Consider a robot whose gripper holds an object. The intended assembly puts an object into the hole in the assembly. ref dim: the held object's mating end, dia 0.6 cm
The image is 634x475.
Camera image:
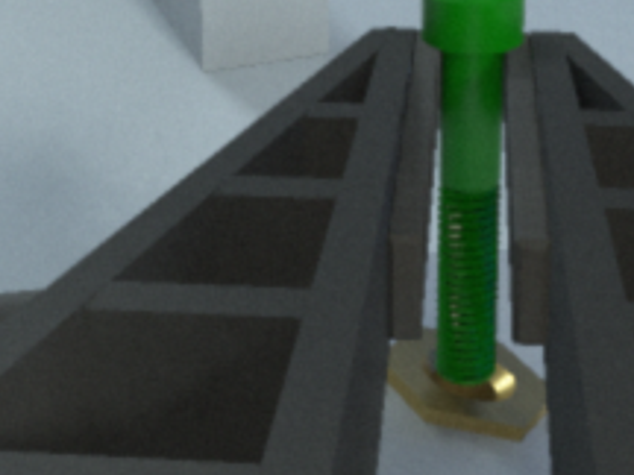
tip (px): [465, 369]
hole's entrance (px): [467, 373]
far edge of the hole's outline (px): [472, 358]
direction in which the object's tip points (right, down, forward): [0.00, 0.97, 0.25]
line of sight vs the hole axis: 63 deg
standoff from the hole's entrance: 1.7 mm
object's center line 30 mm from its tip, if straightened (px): [547, 80]
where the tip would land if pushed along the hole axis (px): [461, 385]
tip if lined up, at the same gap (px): [472, 358]
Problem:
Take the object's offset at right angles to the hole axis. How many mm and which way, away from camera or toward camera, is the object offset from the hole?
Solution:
2.7 mm toward the camera.
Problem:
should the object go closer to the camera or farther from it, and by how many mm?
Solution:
farther from the camera, 2.7 mm
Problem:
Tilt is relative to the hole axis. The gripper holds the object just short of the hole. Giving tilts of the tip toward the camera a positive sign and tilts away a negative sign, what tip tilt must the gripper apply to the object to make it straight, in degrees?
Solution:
+6°
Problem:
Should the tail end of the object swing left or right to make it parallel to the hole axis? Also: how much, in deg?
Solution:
right, 13 deg
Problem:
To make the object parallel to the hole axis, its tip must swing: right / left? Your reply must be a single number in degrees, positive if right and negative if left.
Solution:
-13
